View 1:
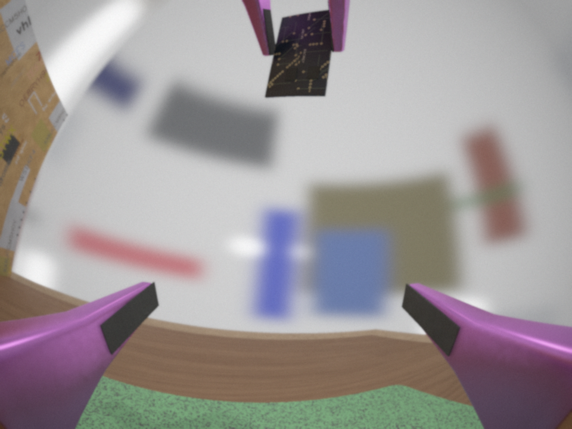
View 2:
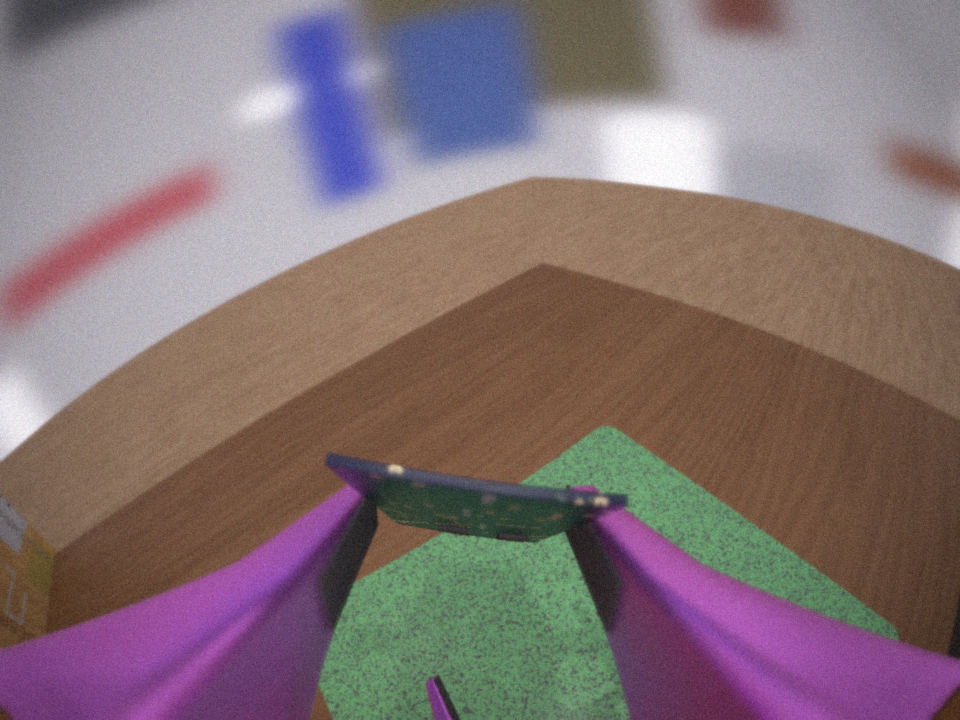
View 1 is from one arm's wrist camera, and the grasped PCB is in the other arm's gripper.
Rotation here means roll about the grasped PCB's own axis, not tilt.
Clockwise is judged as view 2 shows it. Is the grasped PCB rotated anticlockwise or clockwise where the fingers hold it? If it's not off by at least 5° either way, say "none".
clockwise
